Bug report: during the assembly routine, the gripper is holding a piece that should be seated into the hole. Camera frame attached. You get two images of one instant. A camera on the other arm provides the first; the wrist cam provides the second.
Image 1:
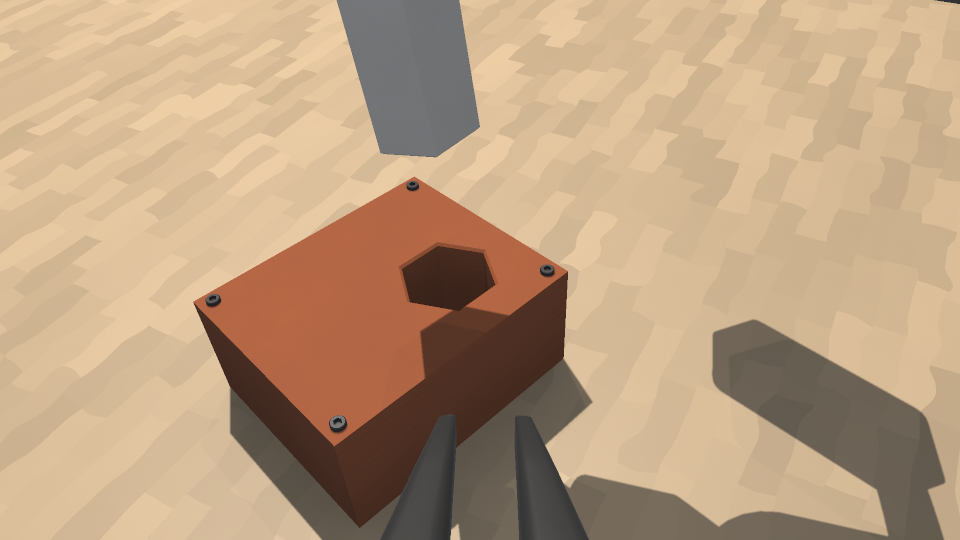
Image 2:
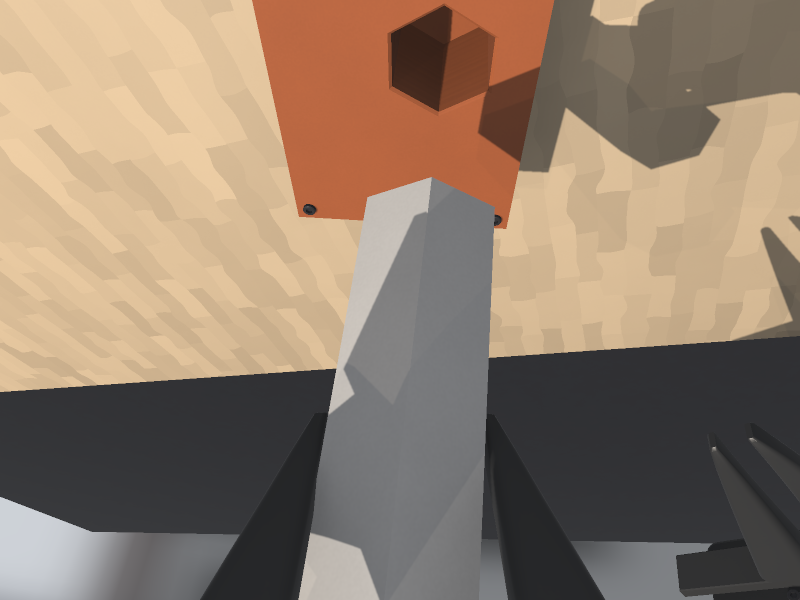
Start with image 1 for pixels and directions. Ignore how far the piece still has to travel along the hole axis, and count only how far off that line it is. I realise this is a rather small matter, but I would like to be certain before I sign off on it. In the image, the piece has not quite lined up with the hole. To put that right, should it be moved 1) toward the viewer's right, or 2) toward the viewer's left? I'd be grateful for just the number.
1

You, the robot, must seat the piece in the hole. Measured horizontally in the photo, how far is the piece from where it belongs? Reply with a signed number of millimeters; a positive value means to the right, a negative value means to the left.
-2 mm

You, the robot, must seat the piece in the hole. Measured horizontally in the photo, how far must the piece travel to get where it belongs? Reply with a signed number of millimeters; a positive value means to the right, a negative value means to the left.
+2 mm

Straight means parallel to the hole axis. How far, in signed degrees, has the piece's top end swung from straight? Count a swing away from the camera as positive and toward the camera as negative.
-2°

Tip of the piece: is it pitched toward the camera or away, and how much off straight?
Away, 2°

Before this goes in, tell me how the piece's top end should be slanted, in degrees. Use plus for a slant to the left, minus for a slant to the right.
-6°

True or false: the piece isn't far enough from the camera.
True
